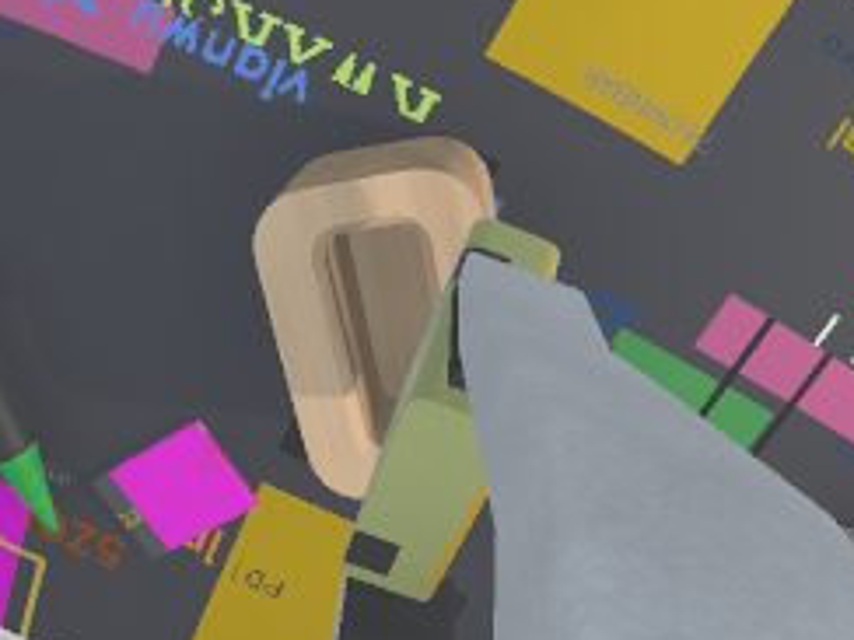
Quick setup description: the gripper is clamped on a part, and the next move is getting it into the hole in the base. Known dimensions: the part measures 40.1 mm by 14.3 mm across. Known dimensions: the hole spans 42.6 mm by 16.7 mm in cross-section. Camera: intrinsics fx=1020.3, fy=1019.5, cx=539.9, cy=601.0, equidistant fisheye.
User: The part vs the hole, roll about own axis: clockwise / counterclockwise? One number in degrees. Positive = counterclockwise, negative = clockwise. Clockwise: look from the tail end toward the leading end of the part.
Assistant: -30

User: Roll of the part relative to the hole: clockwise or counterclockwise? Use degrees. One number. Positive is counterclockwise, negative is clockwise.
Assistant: -30

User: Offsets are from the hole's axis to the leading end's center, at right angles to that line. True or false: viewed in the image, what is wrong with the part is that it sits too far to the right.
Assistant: True

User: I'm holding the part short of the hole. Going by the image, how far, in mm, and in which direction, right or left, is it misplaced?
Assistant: 13.4 mm, right

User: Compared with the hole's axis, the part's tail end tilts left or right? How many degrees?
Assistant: 5° left

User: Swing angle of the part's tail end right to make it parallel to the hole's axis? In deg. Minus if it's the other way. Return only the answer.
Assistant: 5

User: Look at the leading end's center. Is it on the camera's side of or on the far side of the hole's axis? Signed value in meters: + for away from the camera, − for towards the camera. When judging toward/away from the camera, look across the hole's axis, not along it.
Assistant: -0.0110

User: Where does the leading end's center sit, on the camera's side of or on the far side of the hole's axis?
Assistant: camera's side

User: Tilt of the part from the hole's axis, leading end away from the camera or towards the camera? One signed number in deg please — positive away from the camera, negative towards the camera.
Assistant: -17

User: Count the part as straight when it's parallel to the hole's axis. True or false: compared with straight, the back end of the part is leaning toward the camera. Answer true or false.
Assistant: false

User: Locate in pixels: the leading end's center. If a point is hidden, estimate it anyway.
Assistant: (477, 323)

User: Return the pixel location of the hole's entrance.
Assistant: (390, 346)

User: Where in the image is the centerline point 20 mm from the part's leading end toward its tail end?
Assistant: (452, 403)

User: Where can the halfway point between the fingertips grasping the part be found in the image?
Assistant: (453, 446)

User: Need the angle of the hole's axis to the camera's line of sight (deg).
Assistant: 24

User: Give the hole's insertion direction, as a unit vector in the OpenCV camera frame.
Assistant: [-0.01, -0.61, 0.80]

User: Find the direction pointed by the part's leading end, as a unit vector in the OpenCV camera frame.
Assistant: [0.14, -0.79, 0.60]

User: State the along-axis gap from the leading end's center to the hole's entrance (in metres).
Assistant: 0.0084

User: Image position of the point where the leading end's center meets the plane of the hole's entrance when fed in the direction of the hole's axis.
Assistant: (479, 305)

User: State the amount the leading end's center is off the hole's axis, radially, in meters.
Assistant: 0.0173
